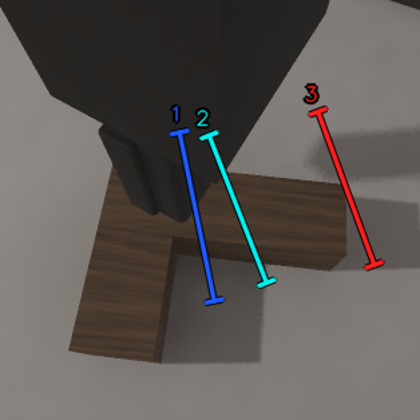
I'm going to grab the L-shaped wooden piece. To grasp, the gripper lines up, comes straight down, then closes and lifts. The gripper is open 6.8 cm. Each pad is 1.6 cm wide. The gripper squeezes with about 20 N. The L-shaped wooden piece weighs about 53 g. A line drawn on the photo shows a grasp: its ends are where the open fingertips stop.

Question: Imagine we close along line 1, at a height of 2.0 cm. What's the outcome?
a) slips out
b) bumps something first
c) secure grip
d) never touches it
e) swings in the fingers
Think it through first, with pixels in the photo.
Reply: Open fingertips: [179, 132] and [214, 300]
Way in: clear.
The fingers overlap it by 0.5 cm from their tips.
Width at the pads: 3.3 cm
Once gripped, the pads press on it about 10° from head-on.
Weight: about 53 g
Center of mass: [195, 240], 1.1 cm horizontally from the middle of where it's gripped
The pads can hold that.
Answer: c
